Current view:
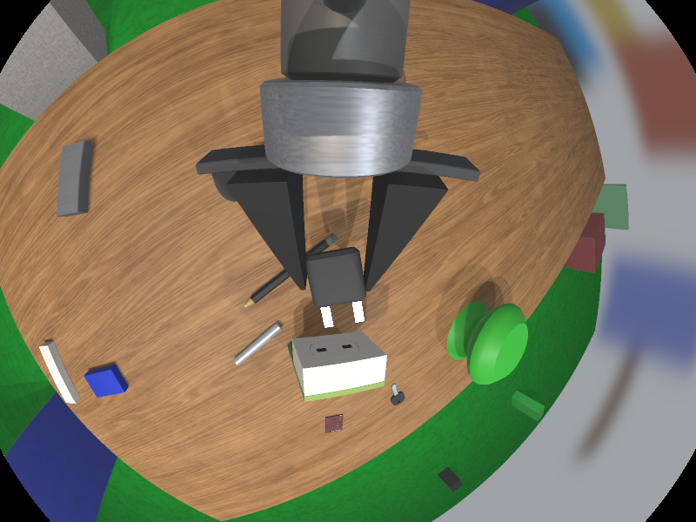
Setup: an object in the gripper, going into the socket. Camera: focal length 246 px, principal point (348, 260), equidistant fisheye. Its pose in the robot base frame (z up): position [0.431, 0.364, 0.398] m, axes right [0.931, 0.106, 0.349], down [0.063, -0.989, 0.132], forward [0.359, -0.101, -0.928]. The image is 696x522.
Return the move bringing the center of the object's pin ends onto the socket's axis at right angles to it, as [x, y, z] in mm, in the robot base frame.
[-0.6, -0.1, -21.2]

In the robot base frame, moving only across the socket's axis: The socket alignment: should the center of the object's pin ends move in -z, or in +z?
-z

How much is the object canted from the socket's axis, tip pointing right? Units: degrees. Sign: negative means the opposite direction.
11

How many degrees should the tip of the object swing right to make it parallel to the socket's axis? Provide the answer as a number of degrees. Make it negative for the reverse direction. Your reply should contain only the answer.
-11

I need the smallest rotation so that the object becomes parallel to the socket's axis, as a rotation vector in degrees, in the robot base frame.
[0, 0, -12]

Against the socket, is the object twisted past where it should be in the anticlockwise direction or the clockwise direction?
clockwise

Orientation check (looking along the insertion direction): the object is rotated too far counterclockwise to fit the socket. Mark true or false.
False

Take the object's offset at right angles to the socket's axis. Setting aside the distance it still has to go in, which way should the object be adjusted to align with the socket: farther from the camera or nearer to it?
Farther

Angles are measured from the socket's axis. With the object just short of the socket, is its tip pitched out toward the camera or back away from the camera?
Back away from the camera

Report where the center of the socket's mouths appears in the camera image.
(334, 348)

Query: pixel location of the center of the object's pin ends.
(344, 323)

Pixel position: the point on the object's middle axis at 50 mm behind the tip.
(331, 255)

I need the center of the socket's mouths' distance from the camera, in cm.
20.8 cm

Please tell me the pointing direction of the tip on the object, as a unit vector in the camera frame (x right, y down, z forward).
[0.16, 0.97, 0.19]

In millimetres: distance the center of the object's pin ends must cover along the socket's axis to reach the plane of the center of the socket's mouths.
30.5 mm

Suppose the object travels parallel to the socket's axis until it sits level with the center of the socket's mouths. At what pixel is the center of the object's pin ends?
(343, 360)
